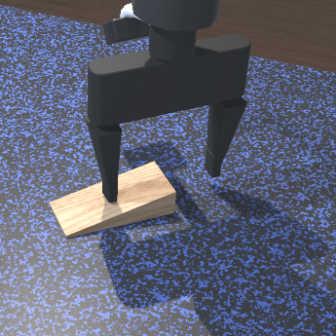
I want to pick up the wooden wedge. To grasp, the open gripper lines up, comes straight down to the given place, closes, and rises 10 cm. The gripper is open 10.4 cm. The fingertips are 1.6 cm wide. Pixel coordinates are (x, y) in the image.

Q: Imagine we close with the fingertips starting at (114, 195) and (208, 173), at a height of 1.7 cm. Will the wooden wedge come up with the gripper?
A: No
